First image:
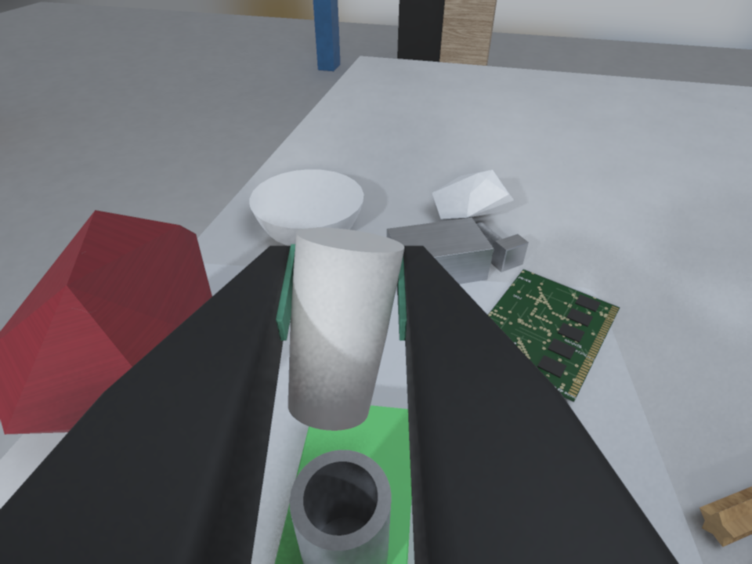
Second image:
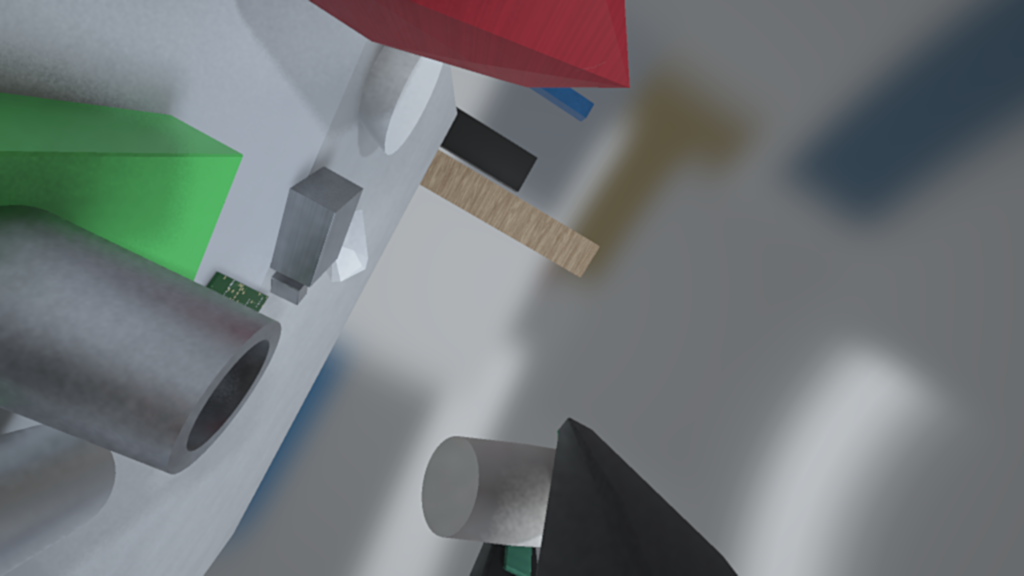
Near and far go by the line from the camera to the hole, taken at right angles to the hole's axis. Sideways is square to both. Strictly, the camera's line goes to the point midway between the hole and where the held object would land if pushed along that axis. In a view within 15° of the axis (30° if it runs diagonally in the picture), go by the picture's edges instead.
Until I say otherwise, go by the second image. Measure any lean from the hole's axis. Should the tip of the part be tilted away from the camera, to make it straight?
Yes
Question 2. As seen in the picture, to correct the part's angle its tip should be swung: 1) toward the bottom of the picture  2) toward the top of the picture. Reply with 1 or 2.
2
